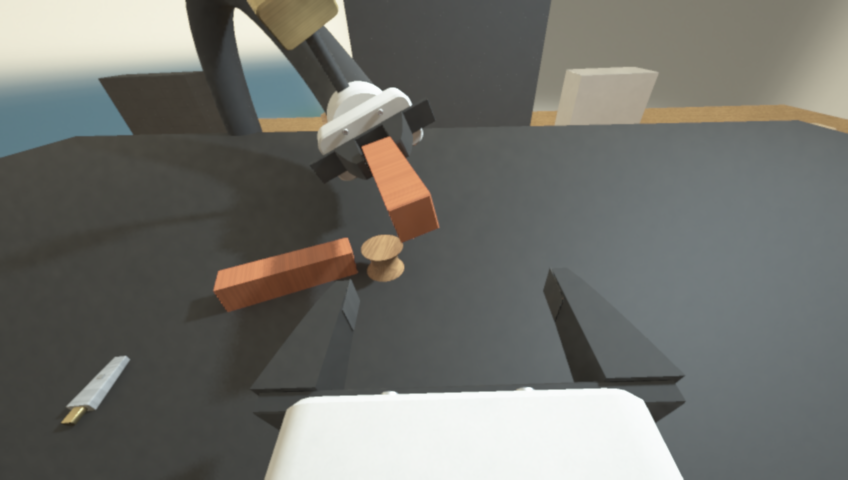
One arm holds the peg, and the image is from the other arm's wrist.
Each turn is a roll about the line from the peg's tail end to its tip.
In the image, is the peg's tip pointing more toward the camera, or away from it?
Toward
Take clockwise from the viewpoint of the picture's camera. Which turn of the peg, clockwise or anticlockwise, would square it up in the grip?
Anticlockwise
